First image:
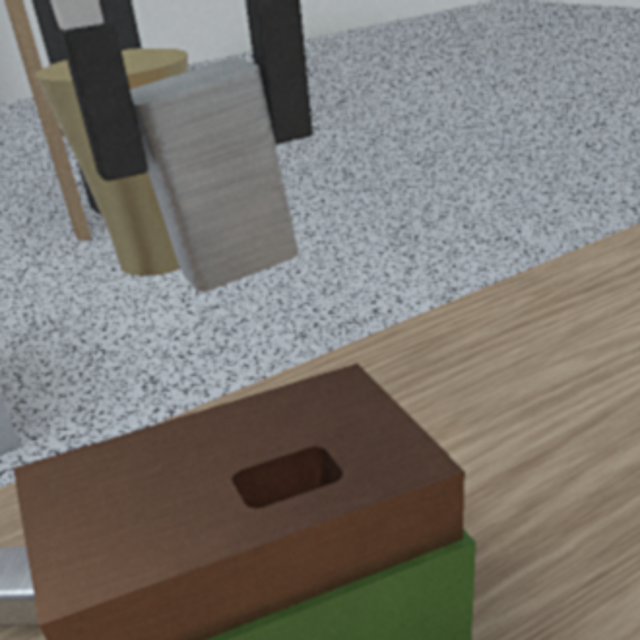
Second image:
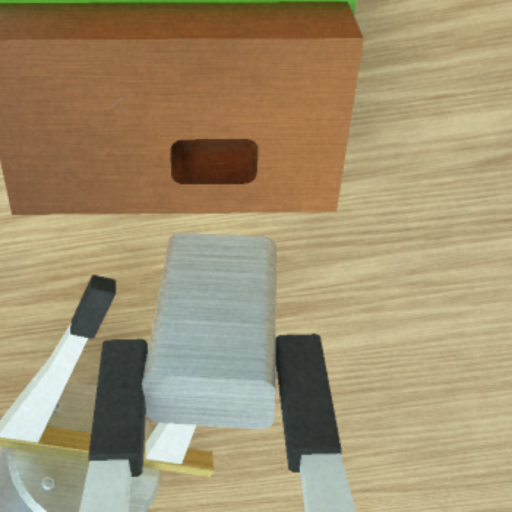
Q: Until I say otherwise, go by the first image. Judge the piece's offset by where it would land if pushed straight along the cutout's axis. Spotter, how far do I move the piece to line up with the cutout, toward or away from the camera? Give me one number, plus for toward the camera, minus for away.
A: +11.8 mm
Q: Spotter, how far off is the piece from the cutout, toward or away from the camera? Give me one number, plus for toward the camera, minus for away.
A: -11.8 mm
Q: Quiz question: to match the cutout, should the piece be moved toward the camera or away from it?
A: Toward it
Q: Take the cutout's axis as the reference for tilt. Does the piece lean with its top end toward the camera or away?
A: toward
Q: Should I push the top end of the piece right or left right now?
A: Right
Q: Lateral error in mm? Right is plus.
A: -3.0 mm
